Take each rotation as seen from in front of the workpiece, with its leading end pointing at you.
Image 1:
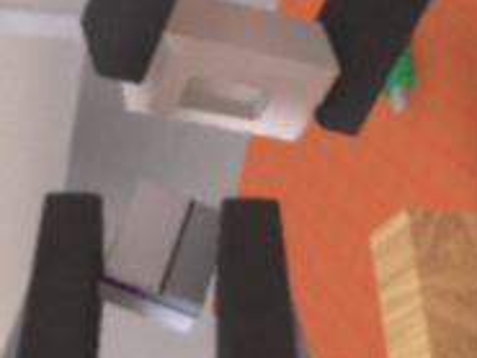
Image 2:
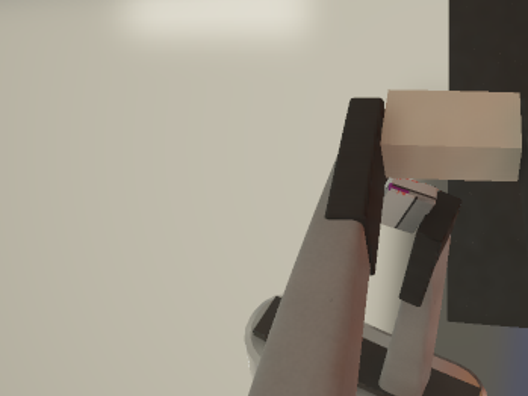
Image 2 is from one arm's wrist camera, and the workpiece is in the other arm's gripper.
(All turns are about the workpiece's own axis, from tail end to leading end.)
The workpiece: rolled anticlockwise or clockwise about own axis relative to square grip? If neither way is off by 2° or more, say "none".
anticlockwise
